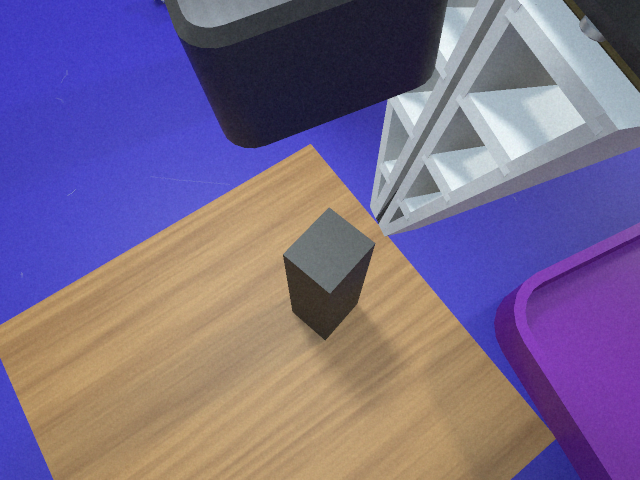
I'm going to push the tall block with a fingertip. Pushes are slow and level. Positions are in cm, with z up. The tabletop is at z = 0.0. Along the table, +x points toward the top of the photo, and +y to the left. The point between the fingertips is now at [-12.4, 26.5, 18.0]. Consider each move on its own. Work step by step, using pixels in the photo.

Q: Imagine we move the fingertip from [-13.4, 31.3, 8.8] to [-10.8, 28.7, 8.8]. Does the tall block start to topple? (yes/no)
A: Center of mass: [326, 283]
Path: [272, 315] to [324, 266]
The push is 8.8 cm up, and the edge of the base is 1.7 cm past the center of mass.
Tipping takes table friction over about 0.2, and most tables have more.
Answer: yes

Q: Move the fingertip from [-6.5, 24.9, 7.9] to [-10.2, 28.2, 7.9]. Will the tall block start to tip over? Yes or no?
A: Center of mass: [326, 283]
Path: [389, 202] to [333, 262]
The push is 7.9 cm up, and the edge of the base is 1.7 cm past the center of mass.
Tipping takes table friction over about 0.2, and most tables have more.
Answer: Yes
